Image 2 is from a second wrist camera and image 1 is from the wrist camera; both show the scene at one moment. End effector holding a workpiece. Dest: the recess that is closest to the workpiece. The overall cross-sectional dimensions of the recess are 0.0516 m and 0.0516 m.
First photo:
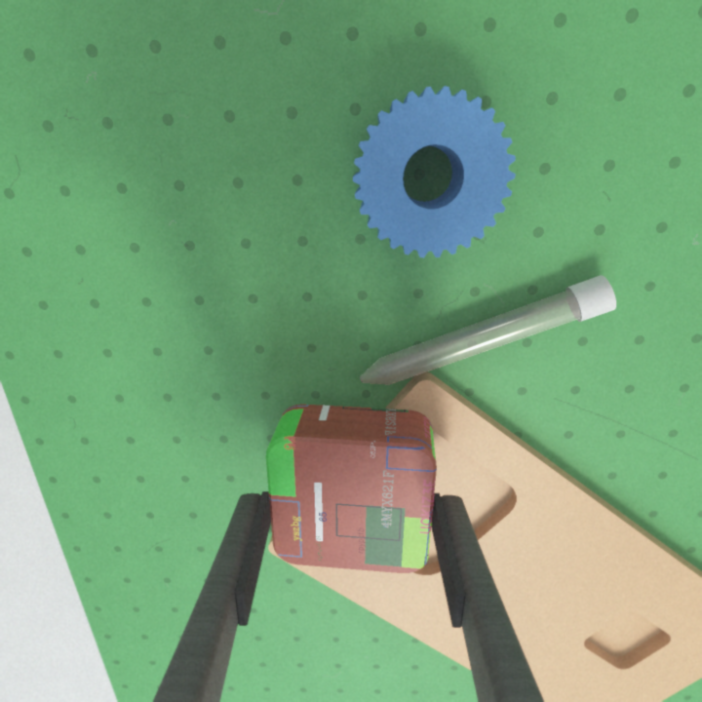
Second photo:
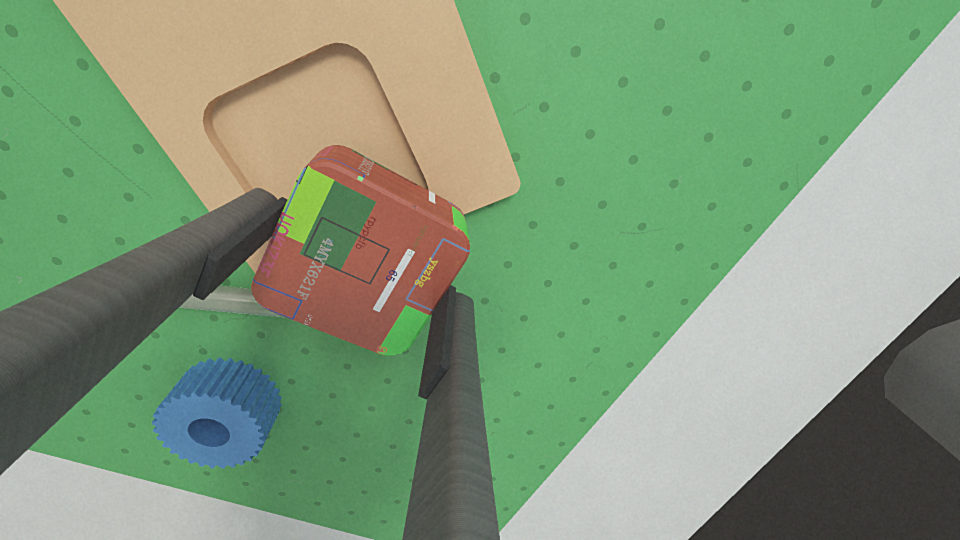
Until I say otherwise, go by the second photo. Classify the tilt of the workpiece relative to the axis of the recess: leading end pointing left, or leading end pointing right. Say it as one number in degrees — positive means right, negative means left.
-3

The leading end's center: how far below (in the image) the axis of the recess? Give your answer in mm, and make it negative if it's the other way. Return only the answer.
26

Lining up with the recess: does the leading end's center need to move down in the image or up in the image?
up

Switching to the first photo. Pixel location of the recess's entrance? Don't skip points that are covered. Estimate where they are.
(420, 506)

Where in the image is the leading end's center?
(355, 468)

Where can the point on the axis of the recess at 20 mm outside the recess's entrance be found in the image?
(426, 550)

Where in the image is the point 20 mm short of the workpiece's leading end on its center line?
(349, 510)

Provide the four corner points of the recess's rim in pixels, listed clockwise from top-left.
(411, 415), (527, 497), (428, 582), (318, 514)

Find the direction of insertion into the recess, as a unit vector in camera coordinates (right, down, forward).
[0.05, -0.38, 0.92]

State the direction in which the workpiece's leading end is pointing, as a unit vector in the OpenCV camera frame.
[0.10, -0.40, 0.91]

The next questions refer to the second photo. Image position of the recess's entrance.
(321, 160)

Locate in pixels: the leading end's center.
(369, 241)

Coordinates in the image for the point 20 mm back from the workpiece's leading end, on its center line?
(360, 271)

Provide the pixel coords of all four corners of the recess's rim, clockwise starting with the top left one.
(188, 110), (355, 30), (438, 205), (293, 263)

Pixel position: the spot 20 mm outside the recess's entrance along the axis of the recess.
(299, 180)

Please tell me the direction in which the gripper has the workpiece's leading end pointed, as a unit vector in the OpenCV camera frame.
[-0.10, -0.47, 0.88]

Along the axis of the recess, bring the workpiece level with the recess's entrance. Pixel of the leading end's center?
(370, 239)

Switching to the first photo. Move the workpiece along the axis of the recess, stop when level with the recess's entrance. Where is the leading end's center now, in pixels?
(355, 466)

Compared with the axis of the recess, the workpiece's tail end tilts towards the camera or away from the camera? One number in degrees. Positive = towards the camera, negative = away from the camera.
-1
